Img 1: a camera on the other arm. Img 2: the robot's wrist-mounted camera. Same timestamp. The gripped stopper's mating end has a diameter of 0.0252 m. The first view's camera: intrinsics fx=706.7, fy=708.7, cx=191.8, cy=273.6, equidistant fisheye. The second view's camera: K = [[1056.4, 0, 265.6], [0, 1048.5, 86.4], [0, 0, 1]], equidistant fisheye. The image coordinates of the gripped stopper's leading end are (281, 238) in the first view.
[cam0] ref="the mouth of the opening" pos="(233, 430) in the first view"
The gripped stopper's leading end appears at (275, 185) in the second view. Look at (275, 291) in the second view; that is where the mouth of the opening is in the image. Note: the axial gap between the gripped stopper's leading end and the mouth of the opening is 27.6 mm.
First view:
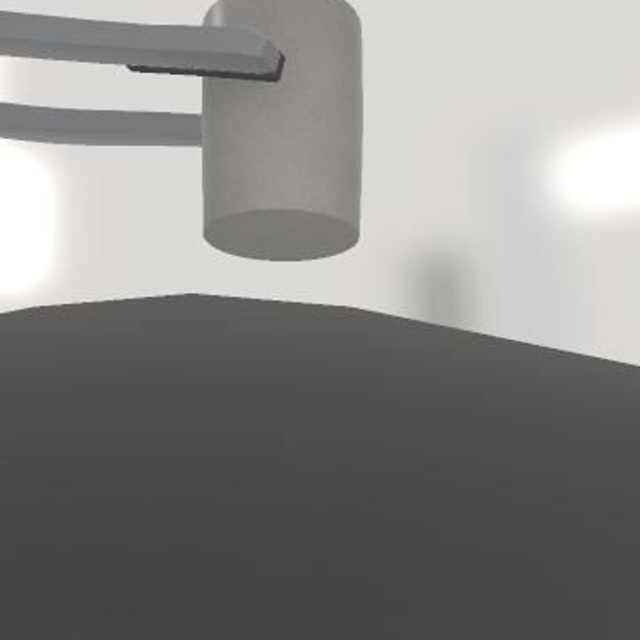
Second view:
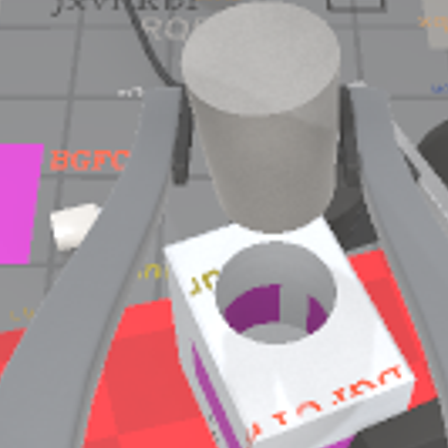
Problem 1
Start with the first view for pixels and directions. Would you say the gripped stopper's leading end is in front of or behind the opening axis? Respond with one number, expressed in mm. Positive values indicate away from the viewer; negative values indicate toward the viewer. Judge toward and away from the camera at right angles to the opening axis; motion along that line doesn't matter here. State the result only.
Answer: -2.7
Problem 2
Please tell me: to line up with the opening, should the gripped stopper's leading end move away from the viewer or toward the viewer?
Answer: Away
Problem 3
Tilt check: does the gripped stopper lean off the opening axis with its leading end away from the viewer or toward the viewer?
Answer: Toward
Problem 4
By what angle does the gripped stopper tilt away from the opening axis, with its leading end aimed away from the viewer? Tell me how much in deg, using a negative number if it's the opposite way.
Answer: -4
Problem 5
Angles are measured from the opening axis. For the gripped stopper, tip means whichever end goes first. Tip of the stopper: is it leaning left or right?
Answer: Left.
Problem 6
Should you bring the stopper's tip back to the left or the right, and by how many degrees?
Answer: The right, 2°
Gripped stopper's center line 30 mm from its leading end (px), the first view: (282, 63)
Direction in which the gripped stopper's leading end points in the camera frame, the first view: [-0.05, 0.96, -0.28]
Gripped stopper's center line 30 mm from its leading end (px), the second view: (263, 81)
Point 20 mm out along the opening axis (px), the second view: (276, 238)
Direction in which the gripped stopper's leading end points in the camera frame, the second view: [0.08, 0.67, 0.74]
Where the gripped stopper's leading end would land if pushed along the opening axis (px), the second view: (274, 262)
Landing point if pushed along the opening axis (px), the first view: (281, 430)
